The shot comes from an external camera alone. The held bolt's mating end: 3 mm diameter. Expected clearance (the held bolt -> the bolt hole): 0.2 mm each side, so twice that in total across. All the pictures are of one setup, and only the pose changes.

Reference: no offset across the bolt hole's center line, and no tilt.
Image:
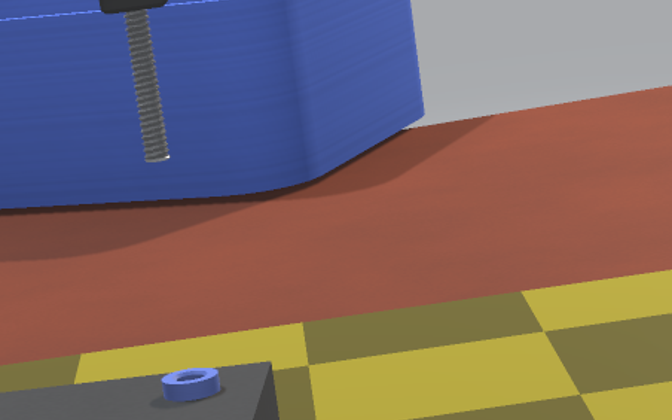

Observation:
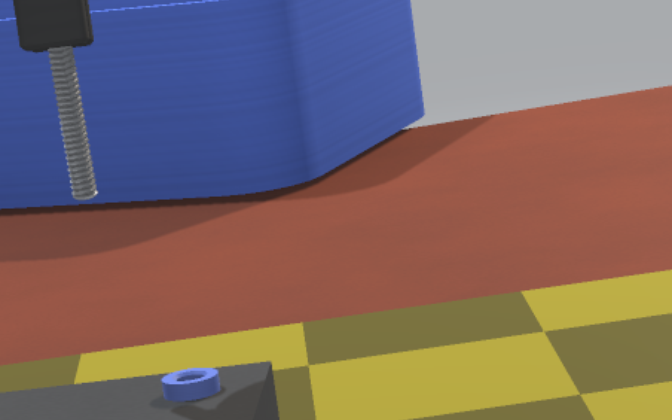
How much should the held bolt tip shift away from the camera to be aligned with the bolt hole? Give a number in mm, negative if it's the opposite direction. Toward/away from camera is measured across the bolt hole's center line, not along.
-4.7

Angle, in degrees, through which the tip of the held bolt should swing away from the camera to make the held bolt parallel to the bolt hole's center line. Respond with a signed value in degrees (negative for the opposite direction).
-12
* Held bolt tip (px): [85, 195]
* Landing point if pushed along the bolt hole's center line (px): [113, 377]
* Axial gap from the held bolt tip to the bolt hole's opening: 22.1 mm

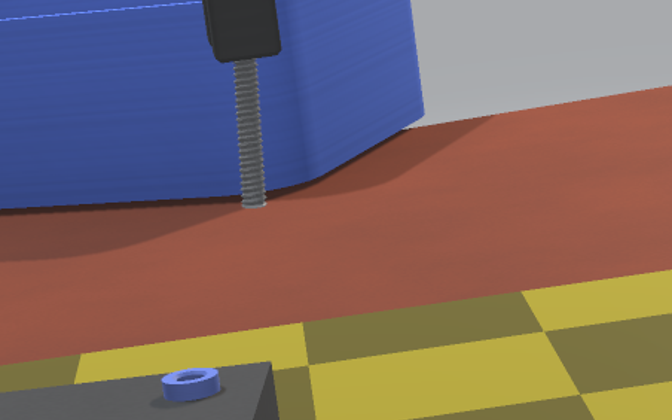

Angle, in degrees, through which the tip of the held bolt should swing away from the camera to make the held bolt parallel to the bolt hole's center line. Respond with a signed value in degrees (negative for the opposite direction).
0
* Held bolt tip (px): [254, 206]
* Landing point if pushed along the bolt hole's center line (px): [276, 363]
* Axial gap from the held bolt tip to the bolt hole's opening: 18.9 mm

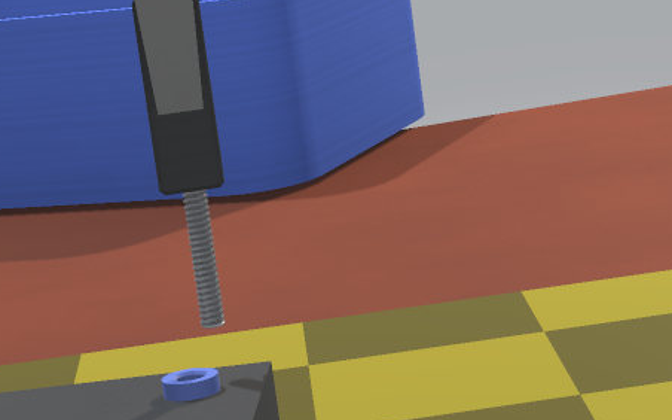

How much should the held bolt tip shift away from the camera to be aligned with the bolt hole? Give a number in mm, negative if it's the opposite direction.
-4.2

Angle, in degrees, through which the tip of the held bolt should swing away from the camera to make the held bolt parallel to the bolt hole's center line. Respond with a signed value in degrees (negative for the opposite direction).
-3
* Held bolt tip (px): [213, 324]
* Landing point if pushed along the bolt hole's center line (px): [218, 362]
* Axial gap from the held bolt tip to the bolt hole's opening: 4.6 mm

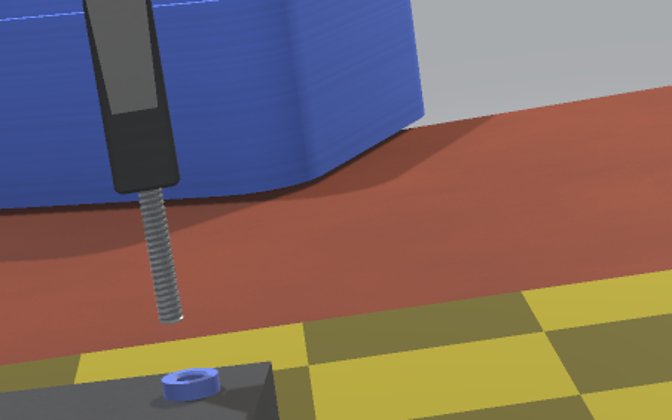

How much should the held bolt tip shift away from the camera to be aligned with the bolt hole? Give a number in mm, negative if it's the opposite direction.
-1.2

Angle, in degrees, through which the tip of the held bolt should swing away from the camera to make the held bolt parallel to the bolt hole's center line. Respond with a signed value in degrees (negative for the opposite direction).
-3
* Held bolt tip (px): [171, 320]
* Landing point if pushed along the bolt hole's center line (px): [179, 374]
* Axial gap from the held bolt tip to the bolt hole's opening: 6.6 mm

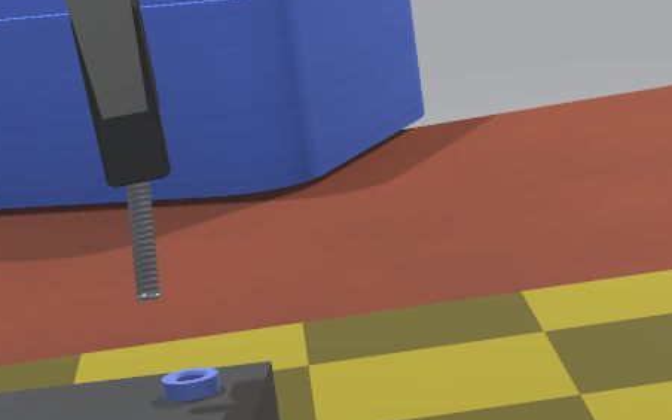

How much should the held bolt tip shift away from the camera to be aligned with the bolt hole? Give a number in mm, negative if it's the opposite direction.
+2.7

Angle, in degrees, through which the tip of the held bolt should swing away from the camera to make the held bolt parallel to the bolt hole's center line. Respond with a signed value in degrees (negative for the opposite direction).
+21
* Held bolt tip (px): [148, 298]
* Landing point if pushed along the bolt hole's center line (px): [161, 386]
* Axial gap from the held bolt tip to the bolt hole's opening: 10.4 mm

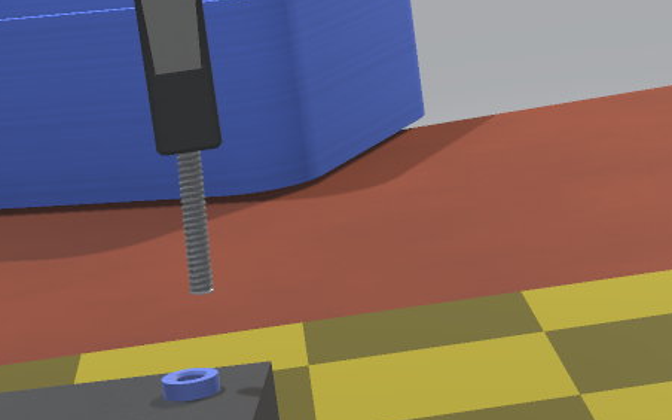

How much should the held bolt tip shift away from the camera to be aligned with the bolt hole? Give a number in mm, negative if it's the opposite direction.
-2.0

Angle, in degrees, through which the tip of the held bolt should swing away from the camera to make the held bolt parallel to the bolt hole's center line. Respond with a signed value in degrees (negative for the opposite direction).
0
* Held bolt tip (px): [201, 292]
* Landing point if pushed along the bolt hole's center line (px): [212, 367]
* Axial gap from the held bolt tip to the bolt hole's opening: 9.2 mm

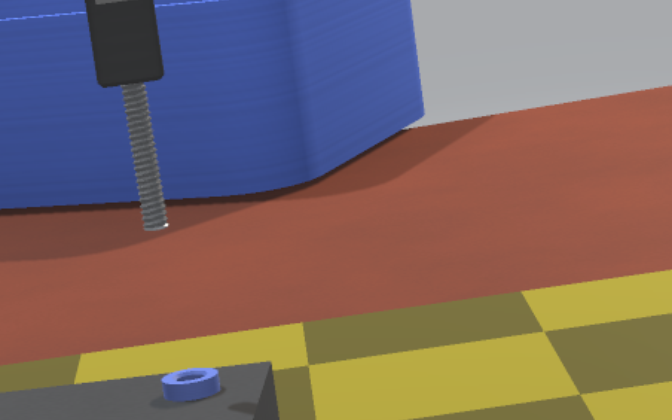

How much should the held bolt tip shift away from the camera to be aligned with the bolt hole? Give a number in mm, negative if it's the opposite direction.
0.0

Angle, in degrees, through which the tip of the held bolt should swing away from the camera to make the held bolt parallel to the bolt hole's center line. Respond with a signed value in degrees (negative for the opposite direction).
-1
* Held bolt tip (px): [156, 228]
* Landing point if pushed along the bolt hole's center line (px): [178, 377]
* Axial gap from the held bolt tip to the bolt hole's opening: 17.9 mm
